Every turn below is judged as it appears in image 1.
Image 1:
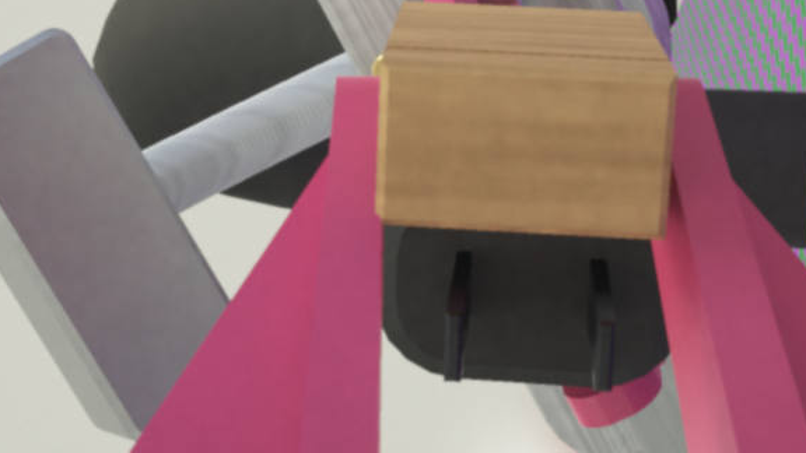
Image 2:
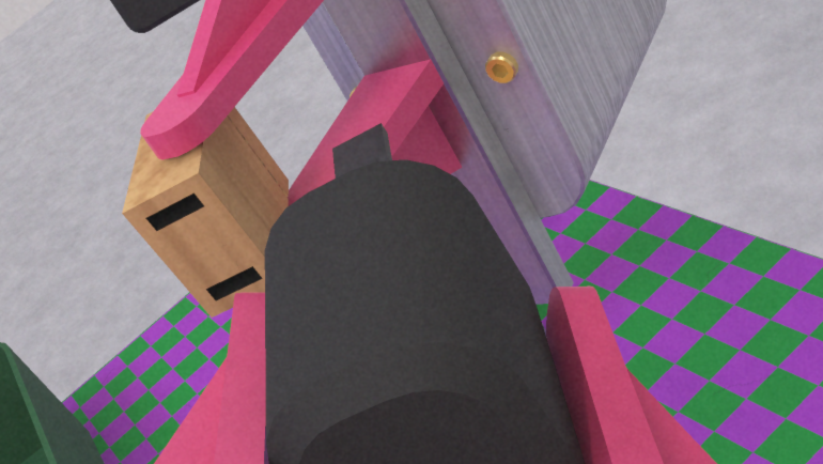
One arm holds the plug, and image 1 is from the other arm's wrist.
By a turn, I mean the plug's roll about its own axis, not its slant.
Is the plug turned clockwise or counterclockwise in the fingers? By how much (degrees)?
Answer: clockwise, 30°
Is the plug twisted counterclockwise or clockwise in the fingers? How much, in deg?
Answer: clockwise, 30°
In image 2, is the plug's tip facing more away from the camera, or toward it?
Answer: away
